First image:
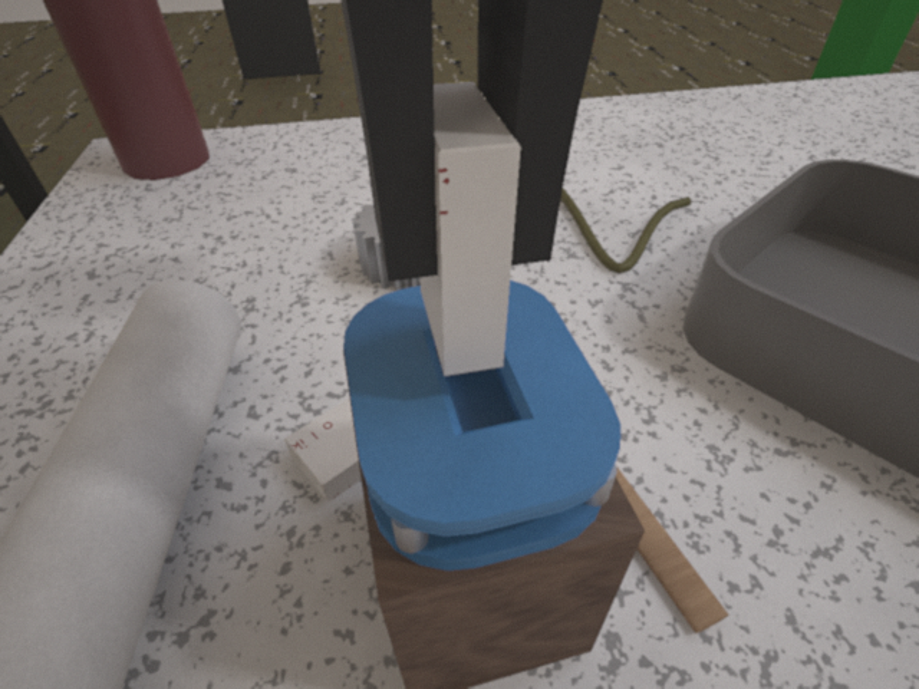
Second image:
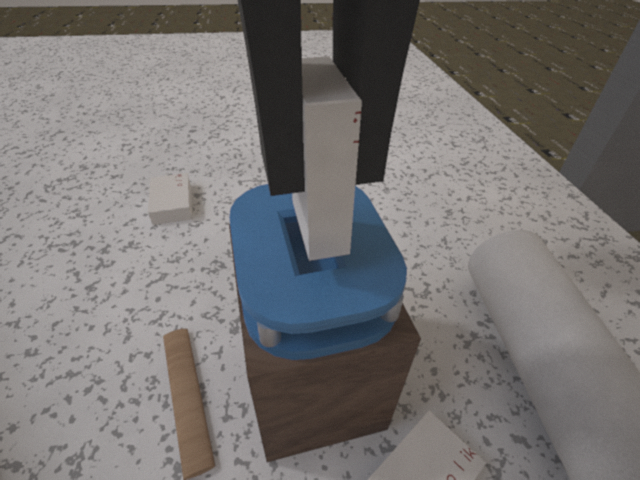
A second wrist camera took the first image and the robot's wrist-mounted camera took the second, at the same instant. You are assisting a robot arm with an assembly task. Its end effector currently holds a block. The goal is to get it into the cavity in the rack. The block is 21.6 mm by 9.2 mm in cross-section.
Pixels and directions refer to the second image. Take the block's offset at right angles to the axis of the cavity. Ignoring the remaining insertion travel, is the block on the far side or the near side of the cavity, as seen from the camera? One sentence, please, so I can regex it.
It is on the near side.

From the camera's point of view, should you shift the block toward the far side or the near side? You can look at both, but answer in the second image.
The far side

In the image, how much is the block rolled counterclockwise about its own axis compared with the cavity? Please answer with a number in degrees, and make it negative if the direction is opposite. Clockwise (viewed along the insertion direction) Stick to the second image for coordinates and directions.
-2

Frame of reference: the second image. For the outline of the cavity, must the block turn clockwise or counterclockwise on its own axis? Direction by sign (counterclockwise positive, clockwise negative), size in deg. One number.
2
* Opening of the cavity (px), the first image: (473, 370)
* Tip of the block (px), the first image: (458, 327)
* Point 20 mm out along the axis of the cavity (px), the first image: (473, 276)
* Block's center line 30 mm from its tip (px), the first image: (458, 153)
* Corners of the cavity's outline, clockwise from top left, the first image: (431, 333), (483, 324), (522, 413), (462, 426)
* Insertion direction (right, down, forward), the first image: [0.02, 0.72, 0.69]
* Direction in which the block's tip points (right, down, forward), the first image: [0.00, 0.73, 0.68]
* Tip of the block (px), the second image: (319, 226)
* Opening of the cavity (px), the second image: (309, 237)
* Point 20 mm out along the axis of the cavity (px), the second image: (309, 171)
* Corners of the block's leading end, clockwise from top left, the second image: (292, 202), (327, 198), (349, 255), (309, 261)
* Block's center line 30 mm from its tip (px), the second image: (318, 106)
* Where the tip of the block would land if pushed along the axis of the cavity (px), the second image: (318, 247)
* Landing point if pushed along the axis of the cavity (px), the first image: (459, 355)

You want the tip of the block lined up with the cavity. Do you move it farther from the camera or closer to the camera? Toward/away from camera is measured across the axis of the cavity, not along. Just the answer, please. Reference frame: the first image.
Closer

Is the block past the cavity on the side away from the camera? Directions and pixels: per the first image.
Yes

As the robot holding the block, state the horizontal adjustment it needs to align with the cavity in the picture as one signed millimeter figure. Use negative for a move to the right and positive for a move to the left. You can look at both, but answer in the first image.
-2 mm

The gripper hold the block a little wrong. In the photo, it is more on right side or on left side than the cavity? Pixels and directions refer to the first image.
Left side
